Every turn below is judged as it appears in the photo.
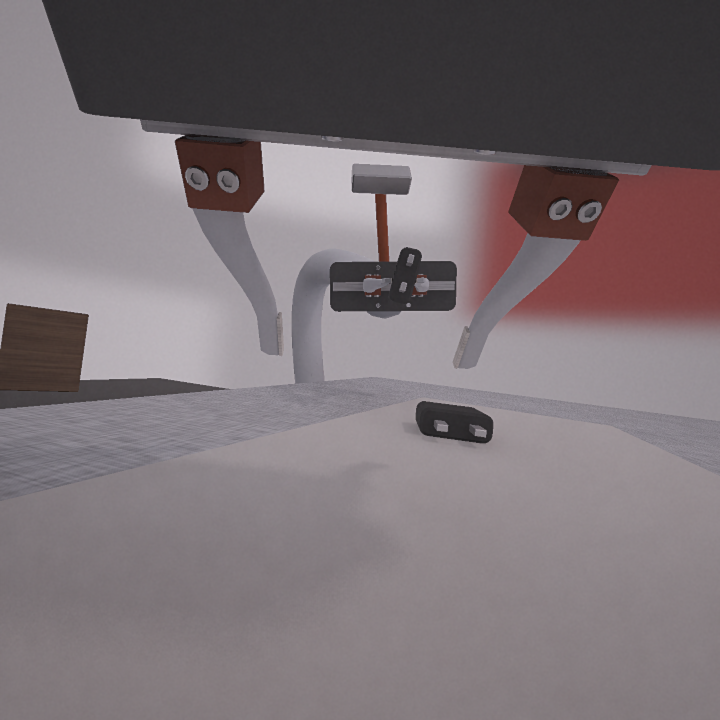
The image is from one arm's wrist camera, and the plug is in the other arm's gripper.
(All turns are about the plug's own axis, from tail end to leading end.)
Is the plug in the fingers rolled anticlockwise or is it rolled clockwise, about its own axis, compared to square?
clockwise
